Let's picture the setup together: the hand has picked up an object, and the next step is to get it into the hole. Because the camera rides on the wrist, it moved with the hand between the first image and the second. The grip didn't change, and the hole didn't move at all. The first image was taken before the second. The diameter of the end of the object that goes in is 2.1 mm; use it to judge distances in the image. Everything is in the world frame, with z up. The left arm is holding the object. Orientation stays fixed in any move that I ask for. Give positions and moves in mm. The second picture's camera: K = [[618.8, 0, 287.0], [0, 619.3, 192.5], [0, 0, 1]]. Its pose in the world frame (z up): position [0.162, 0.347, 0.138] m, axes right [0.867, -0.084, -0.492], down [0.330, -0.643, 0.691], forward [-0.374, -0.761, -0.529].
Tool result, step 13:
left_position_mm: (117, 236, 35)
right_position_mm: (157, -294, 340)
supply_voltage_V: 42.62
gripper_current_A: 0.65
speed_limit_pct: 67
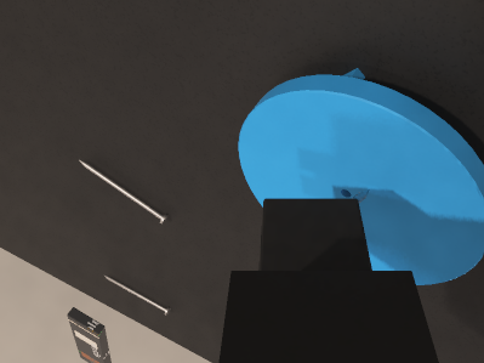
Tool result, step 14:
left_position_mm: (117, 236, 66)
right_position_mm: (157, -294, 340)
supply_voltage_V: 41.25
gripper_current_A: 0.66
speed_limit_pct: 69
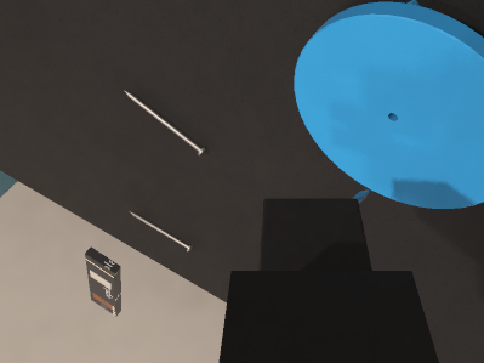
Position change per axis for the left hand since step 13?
(0, 0, 31)
